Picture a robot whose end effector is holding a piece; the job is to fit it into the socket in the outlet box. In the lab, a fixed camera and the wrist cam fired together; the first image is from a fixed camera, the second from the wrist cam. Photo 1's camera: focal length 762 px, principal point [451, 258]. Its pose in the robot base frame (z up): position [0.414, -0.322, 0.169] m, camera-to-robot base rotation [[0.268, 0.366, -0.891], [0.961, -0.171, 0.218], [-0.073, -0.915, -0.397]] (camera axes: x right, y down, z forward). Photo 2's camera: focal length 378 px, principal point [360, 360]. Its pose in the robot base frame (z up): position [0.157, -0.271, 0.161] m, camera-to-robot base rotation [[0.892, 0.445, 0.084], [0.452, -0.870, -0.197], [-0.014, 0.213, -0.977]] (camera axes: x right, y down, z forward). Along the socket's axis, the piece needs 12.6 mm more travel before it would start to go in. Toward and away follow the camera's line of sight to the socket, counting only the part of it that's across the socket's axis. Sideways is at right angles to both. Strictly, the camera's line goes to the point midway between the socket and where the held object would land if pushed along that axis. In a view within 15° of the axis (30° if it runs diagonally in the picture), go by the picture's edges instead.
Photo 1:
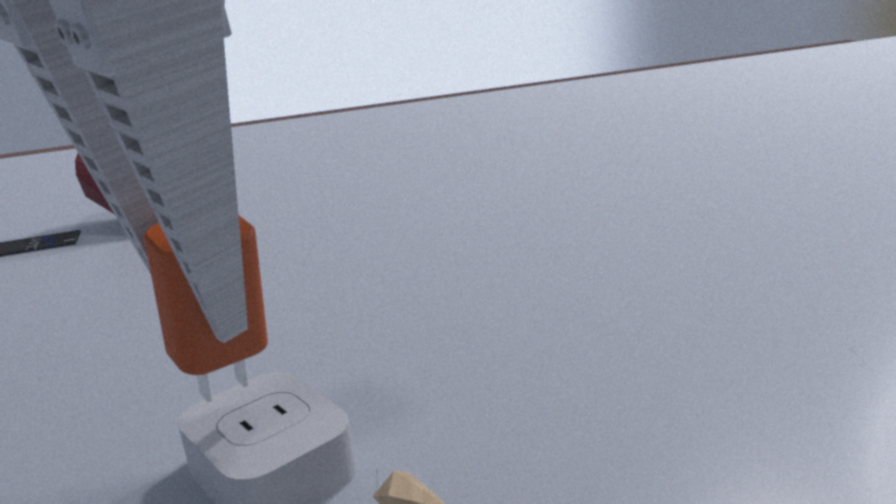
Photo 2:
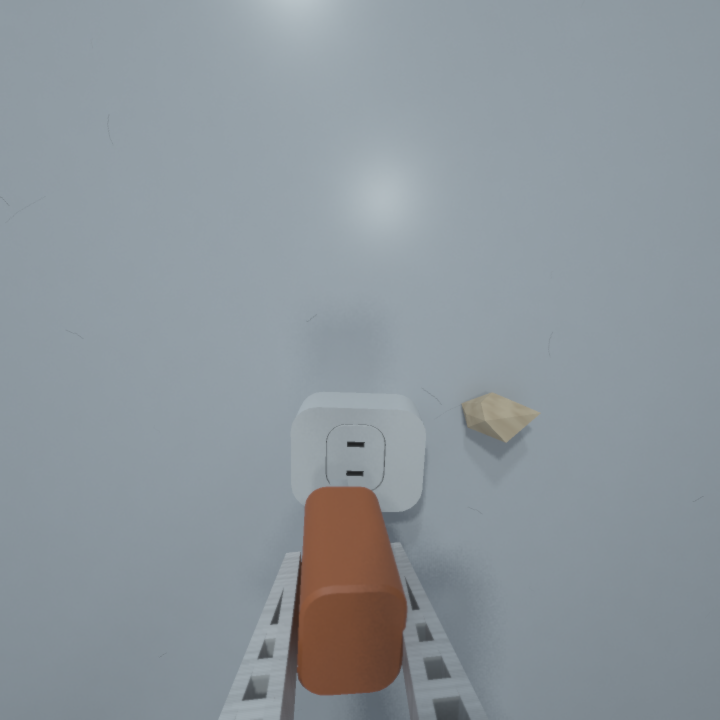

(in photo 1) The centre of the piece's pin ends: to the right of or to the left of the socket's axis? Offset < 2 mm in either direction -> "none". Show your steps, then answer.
Leading end at [224, 390], socket at [263, 417]
Gap along the axis ≈ 12.6 mm
Pushed straight in, it lands at [231, 421]
Its miss has a component of 32.4 px to the left
Scale that way ≈ 3.07 px/mm
Offset = 32.4 / 3.07 = 10.6 mm
Final answer: left

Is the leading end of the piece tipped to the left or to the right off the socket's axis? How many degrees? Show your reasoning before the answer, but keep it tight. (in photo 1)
Leading end at [224, 390]
10 mm back along its center line: [220, 365]
If it were straight, that would be at [218, 364]
The difference has a component of 1.8 px to the right
At about 3.21 px/mm, that's 1.8 / 3.21 = 0.6 mm
Its rear end leans asin(0.6 / 10) = 3° that way, so its leading end points to the left
Final answer: 3° left

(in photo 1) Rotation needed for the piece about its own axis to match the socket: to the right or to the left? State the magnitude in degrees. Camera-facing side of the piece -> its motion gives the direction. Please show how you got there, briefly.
Across its leading end, its midline runs from [203, 398] to [243, 382]
Matched to the socket, that would run from [204, 398] to [243, 381]
So it's rolled about 2° to the left
Final answer: 2° right

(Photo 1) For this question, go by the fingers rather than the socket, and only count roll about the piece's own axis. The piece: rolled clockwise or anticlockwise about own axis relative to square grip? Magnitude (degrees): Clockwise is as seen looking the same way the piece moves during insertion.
7° clockwise

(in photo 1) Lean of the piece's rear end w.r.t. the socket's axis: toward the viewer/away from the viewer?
toward

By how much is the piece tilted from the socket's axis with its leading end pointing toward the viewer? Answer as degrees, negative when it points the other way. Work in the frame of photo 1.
-7
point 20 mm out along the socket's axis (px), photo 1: [253, 367]
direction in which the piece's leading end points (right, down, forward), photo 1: [-0.02, 0.88, 0.48]
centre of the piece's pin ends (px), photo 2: [337, 496]
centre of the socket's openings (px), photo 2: [355, 459]
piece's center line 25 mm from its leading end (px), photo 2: [342, 540]
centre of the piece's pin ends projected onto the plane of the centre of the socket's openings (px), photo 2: [340, 478]
